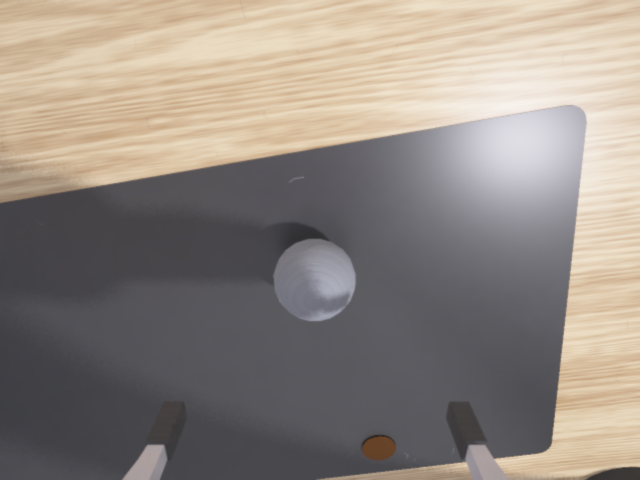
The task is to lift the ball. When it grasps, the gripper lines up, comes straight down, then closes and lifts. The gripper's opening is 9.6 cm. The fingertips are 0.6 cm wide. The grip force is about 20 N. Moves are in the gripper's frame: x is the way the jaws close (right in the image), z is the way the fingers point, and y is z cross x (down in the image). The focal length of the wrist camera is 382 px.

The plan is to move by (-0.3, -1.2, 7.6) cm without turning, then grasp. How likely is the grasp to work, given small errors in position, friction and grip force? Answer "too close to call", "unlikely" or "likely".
likely

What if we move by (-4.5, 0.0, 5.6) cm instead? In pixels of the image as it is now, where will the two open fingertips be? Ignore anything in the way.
(132, 319) and (323, 319)

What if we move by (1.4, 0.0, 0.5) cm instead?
(228, 398) and (480, 399)

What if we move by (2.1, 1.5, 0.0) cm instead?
(245, 439) and (494, 439)

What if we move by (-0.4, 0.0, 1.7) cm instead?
(189, 375) and (423, 375)
